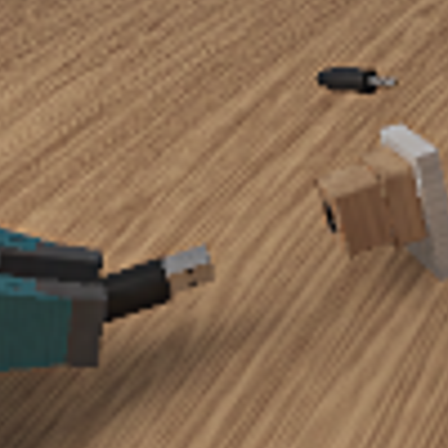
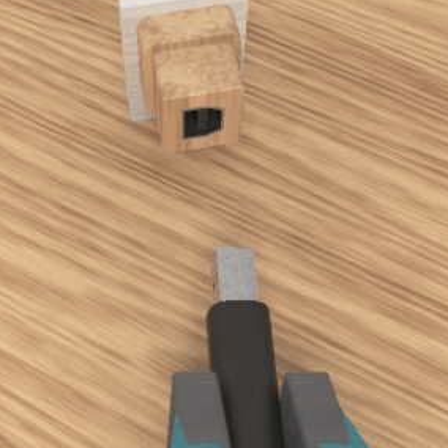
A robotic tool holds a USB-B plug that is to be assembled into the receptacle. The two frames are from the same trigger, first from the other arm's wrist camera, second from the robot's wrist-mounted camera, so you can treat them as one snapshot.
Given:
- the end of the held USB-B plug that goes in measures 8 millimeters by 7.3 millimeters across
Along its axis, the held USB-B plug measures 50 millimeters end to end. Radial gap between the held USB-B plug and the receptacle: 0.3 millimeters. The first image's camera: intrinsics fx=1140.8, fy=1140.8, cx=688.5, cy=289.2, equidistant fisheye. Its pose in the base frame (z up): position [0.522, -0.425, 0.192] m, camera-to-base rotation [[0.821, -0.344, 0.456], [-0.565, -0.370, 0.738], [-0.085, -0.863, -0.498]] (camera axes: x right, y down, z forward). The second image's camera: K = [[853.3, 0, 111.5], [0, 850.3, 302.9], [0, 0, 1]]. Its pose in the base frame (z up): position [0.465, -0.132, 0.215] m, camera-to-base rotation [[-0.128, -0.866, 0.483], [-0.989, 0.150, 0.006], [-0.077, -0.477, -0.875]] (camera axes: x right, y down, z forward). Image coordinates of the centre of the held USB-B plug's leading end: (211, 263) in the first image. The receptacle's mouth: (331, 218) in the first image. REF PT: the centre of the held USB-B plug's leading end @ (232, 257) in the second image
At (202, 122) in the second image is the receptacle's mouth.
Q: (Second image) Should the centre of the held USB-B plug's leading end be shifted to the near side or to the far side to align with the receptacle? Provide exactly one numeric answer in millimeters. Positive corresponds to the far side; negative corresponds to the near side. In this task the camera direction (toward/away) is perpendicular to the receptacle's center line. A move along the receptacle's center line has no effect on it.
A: -0.5
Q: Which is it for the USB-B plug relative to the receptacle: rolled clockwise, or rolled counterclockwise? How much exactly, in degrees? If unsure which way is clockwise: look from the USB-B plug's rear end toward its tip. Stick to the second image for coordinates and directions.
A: 6° clockwise
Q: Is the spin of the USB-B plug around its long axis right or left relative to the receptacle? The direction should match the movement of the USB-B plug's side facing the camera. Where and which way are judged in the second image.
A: Right
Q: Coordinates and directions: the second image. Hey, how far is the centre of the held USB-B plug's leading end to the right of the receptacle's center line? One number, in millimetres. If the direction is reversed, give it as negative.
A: -0.5
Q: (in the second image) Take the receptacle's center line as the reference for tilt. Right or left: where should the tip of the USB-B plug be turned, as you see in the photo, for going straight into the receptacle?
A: left
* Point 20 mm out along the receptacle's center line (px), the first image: (259, 244)
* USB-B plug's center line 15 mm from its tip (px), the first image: (156, 282)
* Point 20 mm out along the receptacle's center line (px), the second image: (220, 198)
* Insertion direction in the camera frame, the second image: [-0.13, -0.87, 0.48]
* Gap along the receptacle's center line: 33.6 mm
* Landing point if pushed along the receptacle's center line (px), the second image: (200, 124)
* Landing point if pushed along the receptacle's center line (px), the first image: (331, 219)
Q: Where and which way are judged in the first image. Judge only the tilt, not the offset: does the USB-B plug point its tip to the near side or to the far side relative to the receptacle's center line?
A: Near side
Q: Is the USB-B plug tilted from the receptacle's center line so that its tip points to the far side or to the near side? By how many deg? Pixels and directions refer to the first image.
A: 6° to the near side
